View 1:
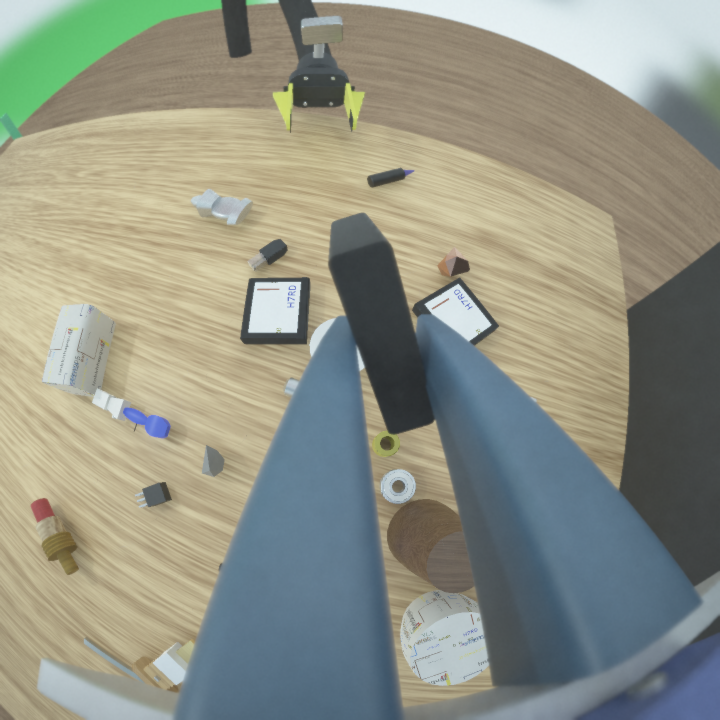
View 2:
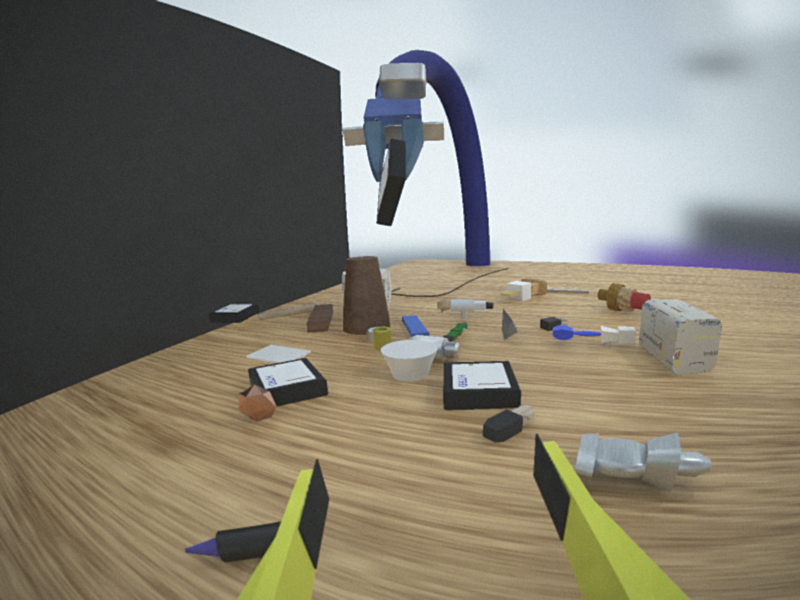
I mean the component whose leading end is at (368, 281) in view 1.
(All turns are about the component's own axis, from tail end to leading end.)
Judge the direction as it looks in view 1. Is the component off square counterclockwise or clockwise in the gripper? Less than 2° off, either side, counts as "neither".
counterclockwise
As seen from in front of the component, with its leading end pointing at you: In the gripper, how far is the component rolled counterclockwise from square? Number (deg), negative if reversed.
-17
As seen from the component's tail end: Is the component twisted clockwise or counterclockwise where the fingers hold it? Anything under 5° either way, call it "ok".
counterclockwise
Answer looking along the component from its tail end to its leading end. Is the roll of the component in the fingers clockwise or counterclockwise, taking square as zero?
counterclockwise
